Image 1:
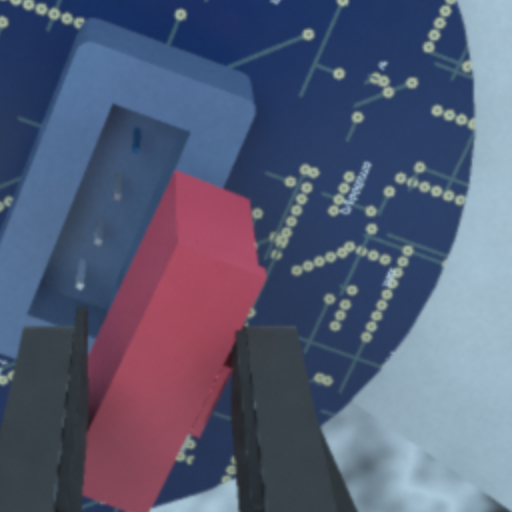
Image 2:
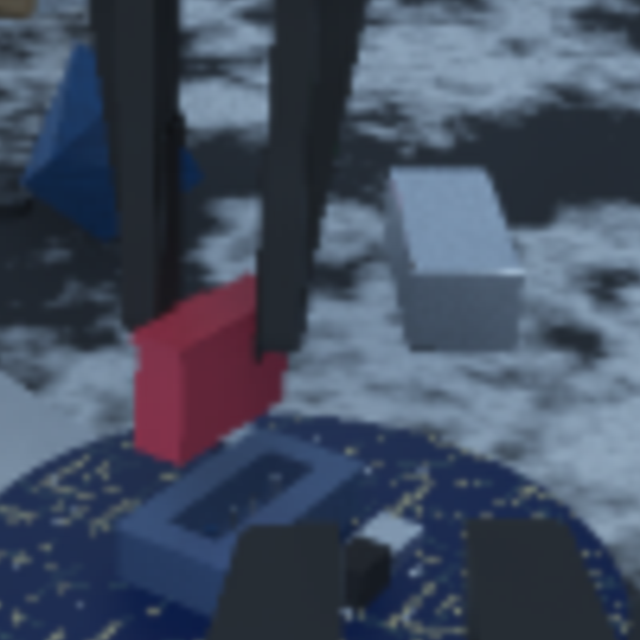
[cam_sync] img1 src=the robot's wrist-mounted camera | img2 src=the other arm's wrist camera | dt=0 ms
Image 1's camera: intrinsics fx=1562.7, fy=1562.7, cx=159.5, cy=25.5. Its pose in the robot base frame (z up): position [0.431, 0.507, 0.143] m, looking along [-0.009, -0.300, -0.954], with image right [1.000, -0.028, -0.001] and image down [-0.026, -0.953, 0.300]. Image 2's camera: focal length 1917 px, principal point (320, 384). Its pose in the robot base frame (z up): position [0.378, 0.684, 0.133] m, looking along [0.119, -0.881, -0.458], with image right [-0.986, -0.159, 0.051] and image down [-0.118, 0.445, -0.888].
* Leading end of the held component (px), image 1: (161, 290)
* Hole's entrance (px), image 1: (107, 225)
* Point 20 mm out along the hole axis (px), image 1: (100, 309)
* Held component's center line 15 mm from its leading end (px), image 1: (161, 360)
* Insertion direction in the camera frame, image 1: [0.00, -0.30, 0.95]
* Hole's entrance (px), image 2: (244, 493)
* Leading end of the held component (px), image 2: (212, 425)
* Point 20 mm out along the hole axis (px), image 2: (248, 378)
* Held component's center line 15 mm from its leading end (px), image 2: (214, 337)
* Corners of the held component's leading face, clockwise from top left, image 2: (135, 449), (241, 386), (284, 401), (180, 467)
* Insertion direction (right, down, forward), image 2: [-0.05, 0.89, 0.46]
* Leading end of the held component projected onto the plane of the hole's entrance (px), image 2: (210, 477)
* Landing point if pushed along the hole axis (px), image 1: (161, 251)

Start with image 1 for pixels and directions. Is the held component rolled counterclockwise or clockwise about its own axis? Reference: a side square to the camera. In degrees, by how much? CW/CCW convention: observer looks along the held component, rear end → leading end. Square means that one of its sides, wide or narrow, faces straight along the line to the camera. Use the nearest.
Clockwise, 23°

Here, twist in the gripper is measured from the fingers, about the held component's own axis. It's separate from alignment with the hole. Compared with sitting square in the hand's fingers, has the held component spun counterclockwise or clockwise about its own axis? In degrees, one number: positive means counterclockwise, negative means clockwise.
-23

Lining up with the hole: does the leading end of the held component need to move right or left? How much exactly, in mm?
Left, 6.2 mm

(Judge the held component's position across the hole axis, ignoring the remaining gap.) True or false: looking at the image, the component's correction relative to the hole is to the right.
False

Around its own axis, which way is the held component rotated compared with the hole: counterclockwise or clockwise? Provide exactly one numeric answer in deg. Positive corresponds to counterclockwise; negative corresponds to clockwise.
-2

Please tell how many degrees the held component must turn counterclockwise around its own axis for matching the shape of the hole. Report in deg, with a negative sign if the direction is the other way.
+2

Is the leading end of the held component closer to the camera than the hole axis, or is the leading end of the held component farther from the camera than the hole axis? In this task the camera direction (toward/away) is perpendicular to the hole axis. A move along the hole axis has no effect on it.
Farther

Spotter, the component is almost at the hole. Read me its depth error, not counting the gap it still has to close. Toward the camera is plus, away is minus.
-3.1 mm
